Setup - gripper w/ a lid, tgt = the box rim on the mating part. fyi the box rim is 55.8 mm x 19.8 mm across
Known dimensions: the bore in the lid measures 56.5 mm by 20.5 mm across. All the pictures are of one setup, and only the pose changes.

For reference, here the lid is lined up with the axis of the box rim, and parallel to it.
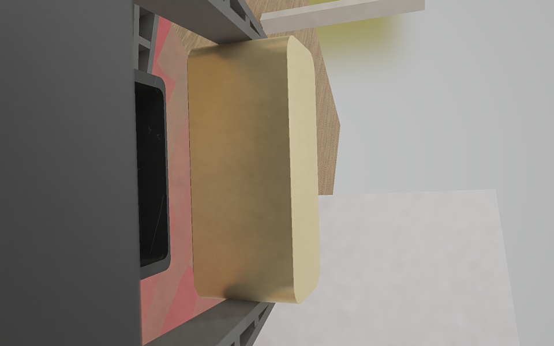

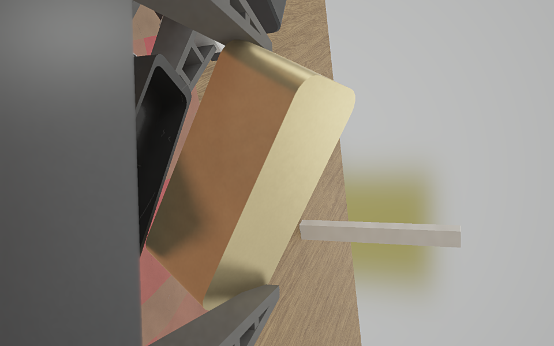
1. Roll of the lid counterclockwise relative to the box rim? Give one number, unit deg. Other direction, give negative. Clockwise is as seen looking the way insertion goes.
28
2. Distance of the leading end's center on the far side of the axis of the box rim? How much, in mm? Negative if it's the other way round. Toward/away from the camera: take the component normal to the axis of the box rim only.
8.5
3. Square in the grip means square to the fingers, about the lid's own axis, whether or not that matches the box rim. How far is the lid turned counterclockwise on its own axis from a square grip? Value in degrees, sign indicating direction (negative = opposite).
-5
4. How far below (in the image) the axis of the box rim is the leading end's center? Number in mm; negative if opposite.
-0.6

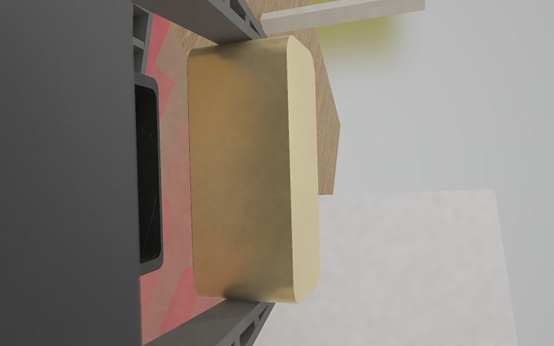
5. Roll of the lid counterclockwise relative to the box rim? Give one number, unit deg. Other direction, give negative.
0
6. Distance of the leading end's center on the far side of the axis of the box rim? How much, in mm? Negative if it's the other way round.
-0.1
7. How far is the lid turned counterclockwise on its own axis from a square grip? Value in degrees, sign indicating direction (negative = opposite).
0
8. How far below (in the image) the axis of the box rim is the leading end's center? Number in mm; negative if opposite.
0.1

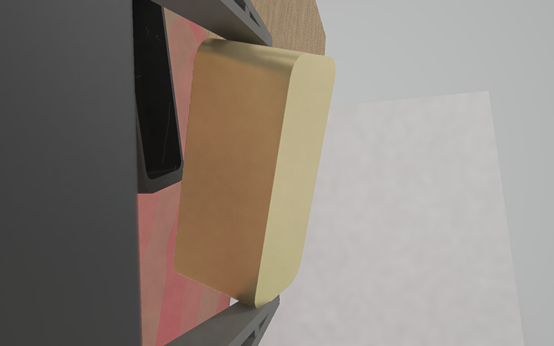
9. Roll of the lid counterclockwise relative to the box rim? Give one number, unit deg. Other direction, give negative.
-1
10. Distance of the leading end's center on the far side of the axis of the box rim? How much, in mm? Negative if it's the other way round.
6.4
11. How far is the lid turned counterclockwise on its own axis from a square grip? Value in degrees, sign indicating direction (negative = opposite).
9
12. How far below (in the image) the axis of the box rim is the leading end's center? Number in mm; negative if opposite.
21.6

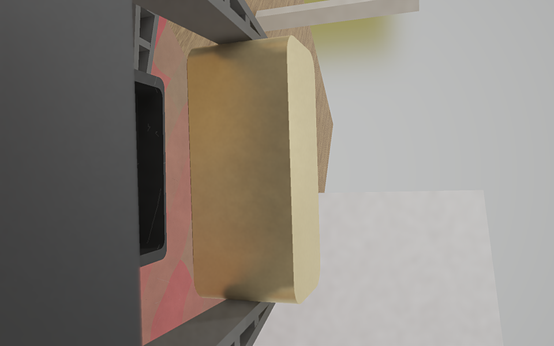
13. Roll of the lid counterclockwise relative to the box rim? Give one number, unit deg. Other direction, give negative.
0
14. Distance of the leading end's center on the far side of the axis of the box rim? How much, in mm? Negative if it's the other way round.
-7.3
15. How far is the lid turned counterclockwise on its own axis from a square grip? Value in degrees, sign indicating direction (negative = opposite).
0
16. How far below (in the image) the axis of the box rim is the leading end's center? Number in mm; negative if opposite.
1.2

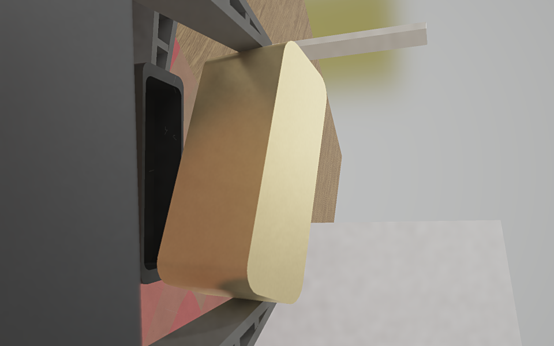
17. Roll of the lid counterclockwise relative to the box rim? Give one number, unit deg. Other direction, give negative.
-19
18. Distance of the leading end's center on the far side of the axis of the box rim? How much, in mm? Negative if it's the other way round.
4.2
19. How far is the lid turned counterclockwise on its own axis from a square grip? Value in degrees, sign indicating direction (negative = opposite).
-23
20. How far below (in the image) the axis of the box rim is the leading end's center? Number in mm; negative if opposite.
0.4

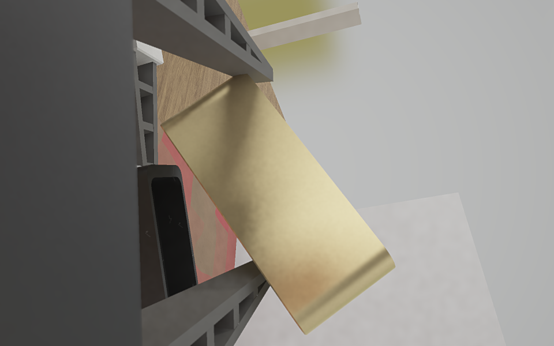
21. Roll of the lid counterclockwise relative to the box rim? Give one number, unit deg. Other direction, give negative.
-12
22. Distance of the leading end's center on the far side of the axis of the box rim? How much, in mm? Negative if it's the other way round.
-5.1
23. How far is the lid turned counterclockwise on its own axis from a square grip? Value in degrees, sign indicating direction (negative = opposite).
-21
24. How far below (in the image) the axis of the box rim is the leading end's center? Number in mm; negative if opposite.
-8.3

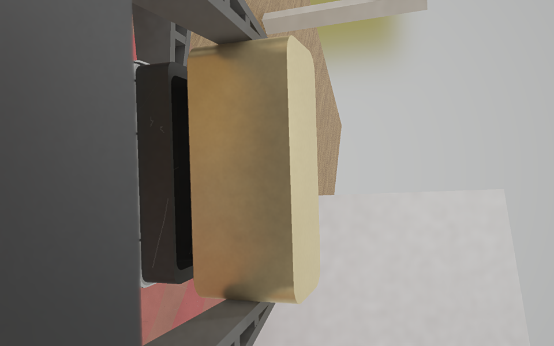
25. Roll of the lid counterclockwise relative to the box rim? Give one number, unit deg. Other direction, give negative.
0
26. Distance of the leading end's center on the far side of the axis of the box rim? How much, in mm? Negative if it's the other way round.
-0.3
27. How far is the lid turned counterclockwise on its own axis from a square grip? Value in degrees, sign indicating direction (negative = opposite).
0
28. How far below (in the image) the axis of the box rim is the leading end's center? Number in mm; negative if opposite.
0.1
